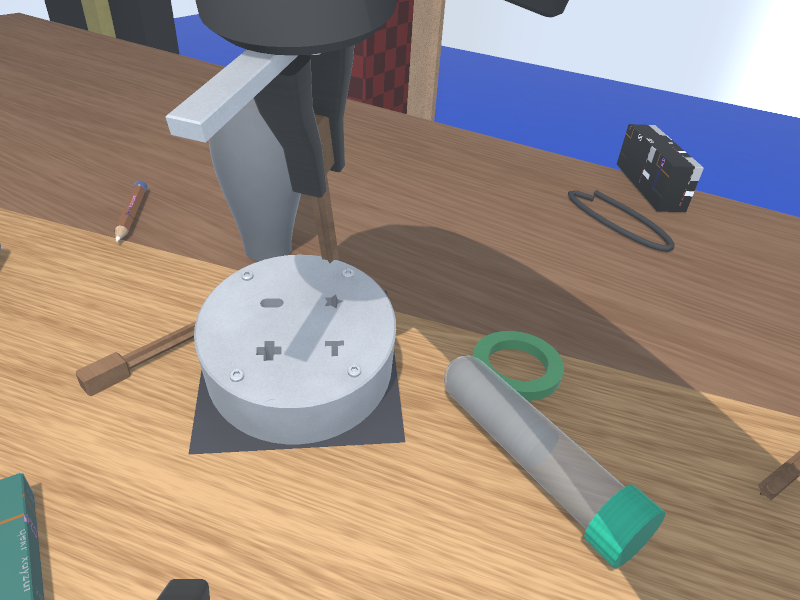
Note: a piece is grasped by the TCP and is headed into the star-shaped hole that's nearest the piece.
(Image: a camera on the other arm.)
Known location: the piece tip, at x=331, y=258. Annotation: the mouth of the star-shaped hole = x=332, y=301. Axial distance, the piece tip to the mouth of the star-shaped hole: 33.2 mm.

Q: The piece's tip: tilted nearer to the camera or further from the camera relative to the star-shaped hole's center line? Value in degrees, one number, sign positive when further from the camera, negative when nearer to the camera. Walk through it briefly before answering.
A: If it were straight, the piece would be seen about 47° from end-on
It's seen about 45° from end-on
Its rear end leans 47 - 45 = 2° nearer to the camera, so its tip points further from the camera
Answer: 2
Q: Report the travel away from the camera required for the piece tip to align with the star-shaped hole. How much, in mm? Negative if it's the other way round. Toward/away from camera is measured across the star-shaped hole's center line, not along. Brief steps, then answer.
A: Tip at x=331, y=258, star-shaped hole at x=332, y=301
Gap along the axis ≈ 33.2 mm
Pushed straight in, it lands at x=331, y=305
Its miss has a component of 4.3 px nearer to the camera
Scale that way ≈ 1.47 px/mm
Offset = 4.3 / 1.47 = 2.9 mm
Answer: 2.9
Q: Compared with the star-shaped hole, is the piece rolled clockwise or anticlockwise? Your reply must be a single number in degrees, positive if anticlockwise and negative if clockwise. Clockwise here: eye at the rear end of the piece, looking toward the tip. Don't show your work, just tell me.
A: -26
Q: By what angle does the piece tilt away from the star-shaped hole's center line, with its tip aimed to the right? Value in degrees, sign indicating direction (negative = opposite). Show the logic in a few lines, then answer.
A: Tip at x=331, y=258
30 mm back along its center line: x=323, y=208
If it were straight, that would be at x=330, y=206
The difference has a component of 7.3 px to the left
At about 2.38 px/mm, that's 7.3 / 2.38 = 3.1 mm
Its rear end leans asin(3.1 / 30) = 6° that way, so its tip points to the right
Answer: 6
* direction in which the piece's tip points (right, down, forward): [0.02, 0.64, 0.77]
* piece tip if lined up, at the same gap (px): x=332, y=253
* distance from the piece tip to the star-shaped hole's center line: 3.0 mm
